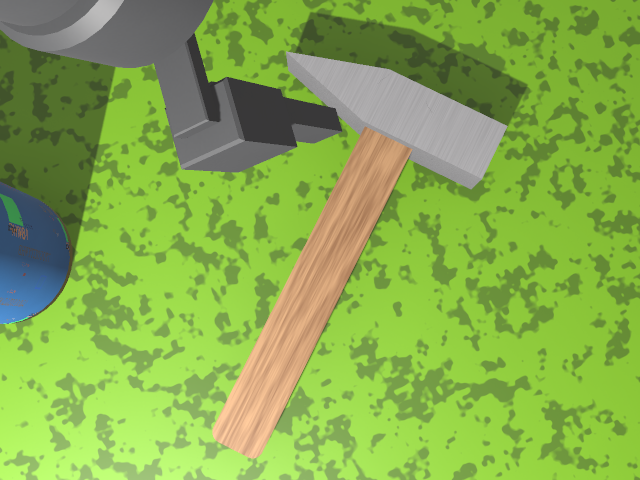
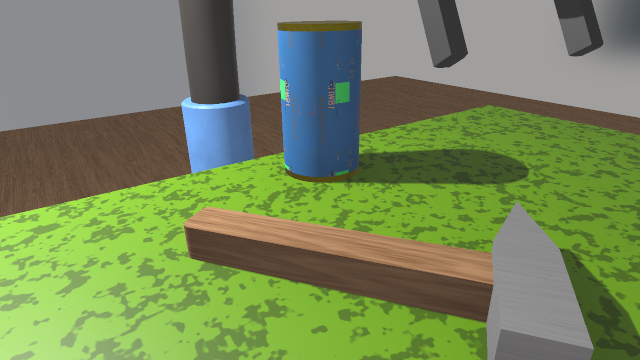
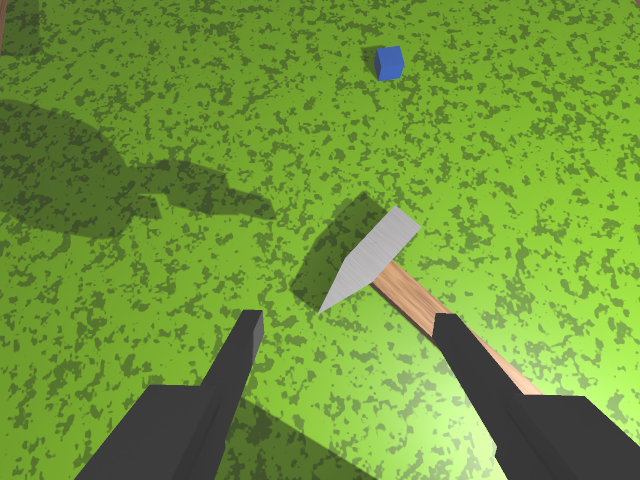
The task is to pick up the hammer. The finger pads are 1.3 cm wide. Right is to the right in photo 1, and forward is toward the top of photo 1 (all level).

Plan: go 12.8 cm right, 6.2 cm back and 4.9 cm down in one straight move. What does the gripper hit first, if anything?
Nothing
